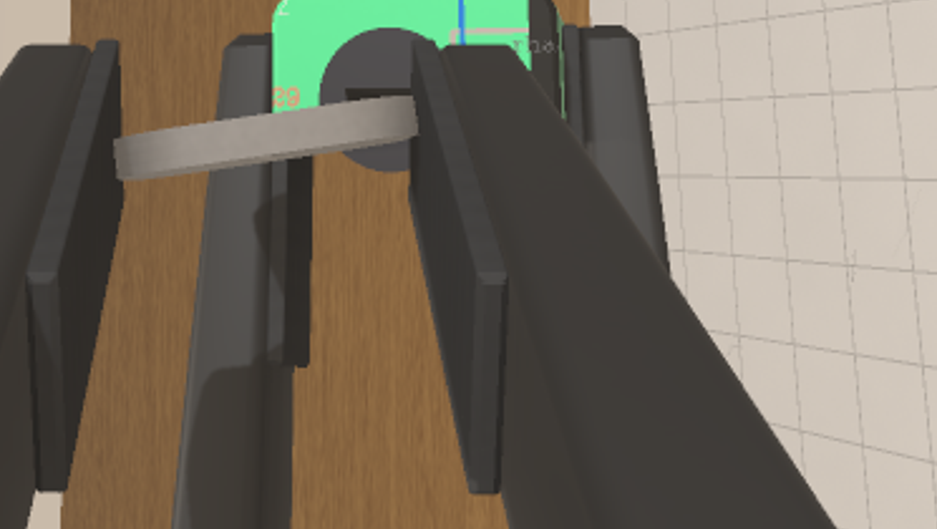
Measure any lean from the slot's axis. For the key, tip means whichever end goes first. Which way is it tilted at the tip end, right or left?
left
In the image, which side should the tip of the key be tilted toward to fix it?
Right
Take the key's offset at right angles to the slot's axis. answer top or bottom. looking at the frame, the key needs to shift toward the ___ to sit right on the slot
top
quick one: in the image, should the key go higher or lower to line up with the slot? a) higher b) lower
a
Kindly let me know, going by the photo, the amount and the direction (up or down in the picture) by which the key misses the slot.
Down, 5 mm
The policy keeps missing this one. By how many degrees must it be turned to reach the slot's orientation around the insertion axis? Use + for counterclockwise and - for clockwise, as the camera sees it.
-8.3°
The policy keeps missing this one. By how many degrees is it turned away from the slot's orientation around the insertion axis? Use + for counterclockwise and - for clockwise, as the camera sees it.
8.3°
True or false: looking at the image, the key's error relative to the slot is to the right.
False
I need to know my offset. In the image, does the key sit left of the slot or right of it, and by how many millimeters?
Left of it, 13 mm
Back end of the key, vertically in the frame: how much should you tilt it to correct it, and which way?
2.4°, down
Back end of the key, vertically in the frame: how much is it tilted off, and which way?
2.4°, up
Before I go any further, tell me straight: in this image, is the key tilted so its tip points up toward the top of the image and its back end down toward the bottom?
No
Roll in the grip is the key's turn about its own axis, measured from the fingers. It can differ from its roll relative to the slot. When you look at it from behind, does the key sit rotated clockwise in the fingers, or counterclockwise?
counterclockwise
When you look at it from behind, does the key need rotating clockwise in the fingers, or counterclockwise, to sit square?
clockwise
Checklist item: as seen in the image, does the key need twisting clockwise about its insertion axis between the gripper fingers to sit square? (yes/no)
Yes
